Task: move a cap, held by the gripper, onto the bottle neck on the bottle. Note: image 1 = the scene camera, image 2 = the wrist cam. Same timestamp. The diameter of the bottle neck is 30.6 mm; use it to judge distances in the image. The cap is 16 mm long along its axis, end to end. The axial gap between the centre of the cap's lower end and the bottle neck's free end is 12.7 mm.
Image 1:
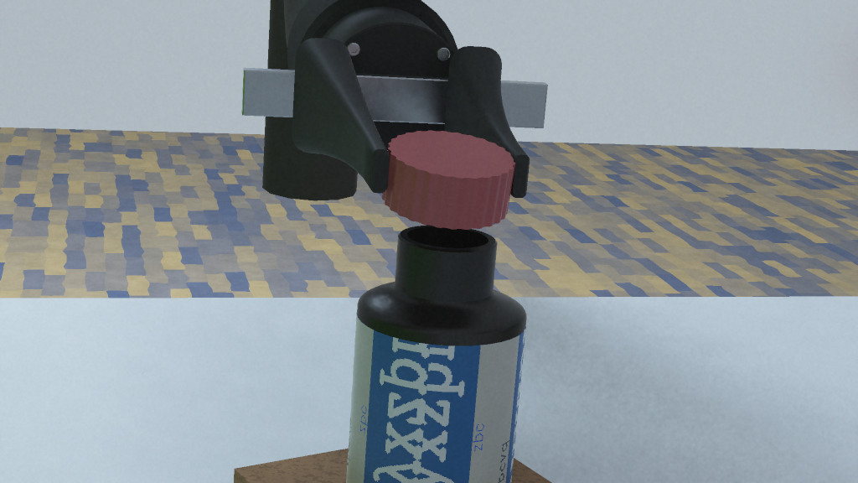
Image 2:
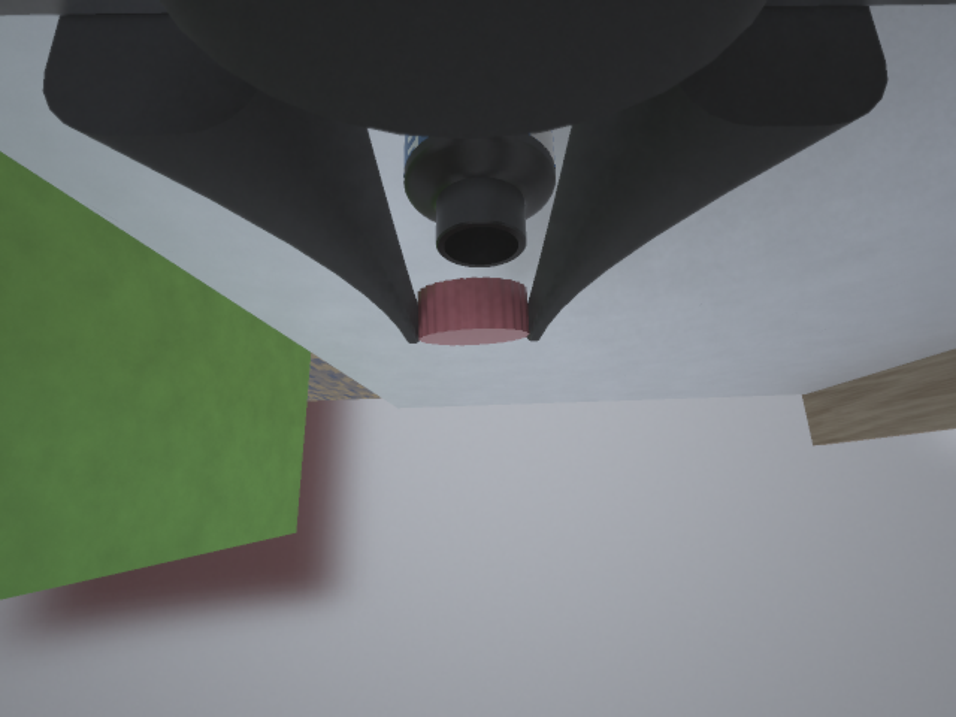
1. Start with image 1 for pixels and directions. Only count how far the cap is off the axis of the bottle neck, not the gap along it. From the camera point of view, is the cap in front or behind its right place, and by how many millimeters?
In front, 8.9 mm
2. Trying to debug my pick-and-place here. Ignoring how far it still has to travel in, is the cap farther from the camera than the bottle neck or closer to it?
Closer
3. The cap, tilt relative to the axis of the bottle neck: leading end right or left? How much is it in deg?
Left, 4 degrees
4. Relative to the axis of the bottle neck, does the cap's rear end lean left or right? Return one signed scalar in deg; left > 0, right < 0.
-4
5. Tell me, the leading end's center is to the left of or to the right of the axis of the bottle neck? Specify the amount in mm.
Left, 1.8 mm
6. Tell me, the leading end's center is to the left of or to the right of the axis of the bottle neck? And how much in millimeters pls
Left, 1.8 mm
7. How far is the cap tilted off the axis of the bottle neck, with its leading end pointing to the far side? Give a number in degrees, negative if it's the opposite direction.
9
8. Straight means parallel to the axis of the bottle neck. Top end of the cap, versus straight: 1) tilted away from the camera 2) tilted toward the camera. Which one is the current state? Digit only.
2
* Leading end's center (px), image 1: (444, 203)
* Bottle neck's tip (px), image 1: (447, 237)
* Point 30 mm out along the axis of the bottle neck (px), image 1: (455, 141)
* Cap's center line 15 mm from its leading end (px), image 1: (451, 156)
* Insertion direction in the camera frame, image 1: [-0.07, 0.96, 0.25]
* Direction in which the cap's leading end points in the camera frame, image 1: [-0.13, 0.90, 0.41]
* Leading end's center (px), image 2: (472, 292)
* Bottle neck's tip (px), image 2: (481, 247)
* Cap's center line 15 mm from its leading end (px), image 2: (474, 335)
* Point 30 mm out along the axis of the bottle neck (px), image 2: (483, 331)
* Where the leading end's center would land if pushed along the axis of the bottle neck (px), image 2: (471, 259)
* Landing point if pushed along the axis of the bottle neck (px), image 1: (441, 244)
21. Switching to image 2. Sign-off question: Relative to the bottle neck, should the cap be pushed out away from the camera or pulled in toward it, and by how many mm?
In toward the camera, 8.4 mm
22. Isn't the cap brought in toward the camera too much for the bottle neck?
No
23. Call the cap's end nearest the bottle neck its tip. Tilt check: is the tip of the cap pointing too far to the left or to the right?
left
